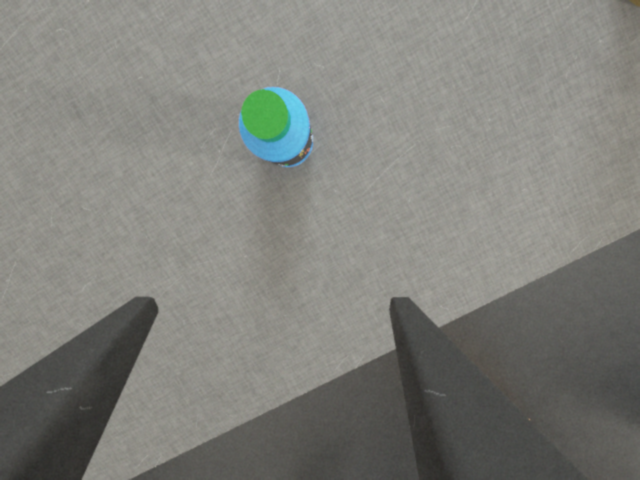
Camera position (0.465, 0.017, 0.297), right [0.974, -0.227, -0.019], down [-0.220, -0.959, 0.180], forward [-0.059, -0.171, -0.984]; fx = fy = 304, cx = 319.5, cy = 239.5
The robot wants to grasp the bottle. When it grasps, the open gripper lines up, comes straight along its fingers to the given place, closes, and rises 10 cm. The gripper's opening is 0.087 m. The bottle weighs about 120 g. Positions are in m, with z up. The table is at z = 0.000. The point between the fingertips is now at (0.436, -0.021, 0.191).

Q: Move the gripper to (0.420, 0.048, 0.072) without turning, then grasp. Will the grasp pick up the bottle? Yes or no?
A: No
